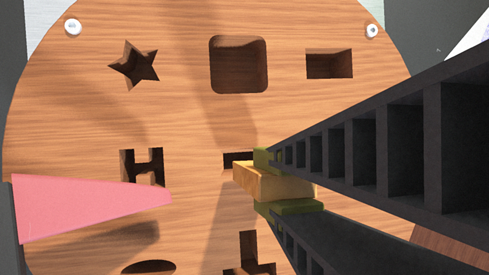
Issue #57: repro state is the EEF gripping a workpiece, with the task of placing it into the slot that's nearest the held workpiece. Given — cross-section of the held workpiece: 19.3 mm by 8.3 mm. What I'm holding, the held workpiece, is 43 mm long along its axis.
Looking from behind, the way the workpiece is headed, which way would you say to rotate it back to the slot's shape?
Counterclockwise.

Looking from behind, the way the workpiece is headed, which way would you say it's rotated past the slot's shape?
Clockwise.

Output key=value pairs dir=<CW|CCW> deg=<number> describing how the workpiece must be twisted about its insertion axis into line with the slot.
dir=CCW deg=3

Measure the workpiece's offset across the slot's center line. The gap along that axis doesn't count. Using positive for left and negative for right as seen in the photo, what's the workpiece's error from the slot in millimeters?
-2.7 mm

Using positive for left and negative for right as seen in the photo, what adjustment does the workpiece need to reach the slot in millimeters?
+2.7 mm

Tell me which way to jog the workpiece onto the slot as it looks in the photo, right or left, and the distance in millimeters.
Left, 2.7 millimeters

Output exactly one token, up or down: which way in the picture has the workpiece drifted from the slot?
down

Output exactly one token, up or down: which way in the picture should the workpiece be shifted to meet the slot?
up

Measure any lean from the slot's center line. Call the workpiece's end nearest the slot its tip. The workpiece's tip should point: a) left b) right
b

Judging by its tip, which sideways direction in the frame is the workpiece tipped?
Left
